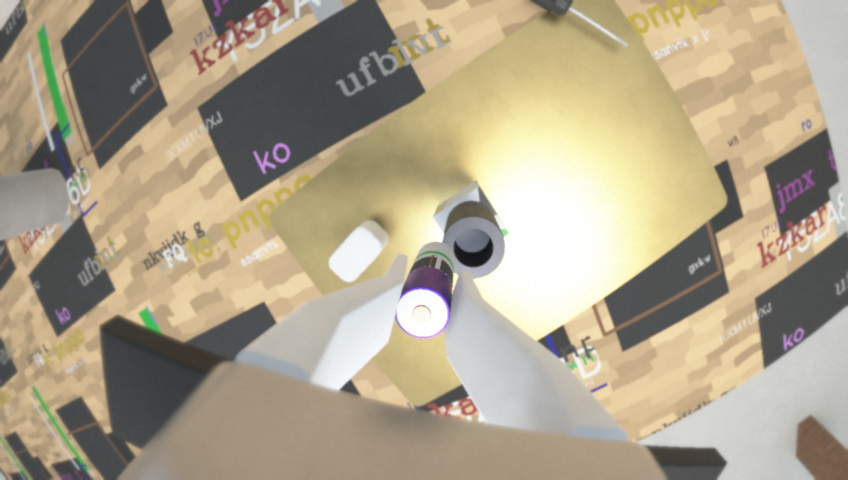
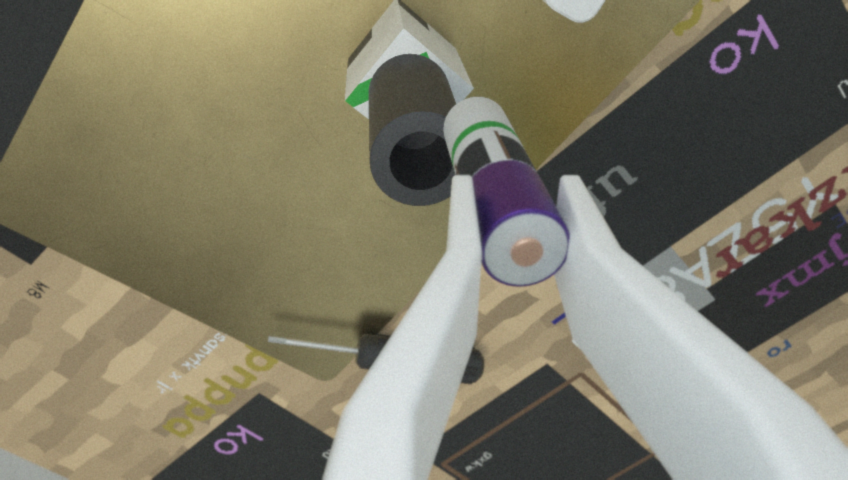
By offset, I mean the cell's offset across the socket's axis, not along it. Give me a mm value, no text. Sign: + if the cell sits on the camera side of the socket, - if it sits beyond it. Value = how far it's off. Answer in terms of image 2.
5.7
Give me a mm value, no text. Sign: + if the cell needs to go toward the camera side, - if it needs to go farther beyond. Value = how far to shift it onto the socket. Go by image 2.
-5.7
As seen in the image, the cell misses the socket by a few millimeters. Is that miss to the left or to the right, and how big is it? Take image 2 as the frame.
To the right, 17.6 mm
